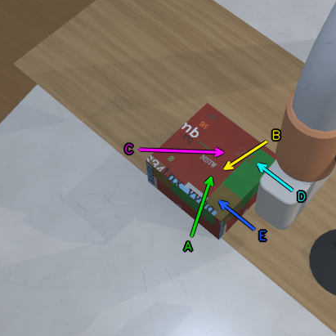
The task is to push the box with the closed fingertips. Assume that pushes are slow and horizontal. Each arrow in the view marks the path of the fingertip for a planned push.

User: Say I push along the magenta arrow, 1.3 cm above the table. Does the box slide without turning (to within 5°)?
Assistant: No
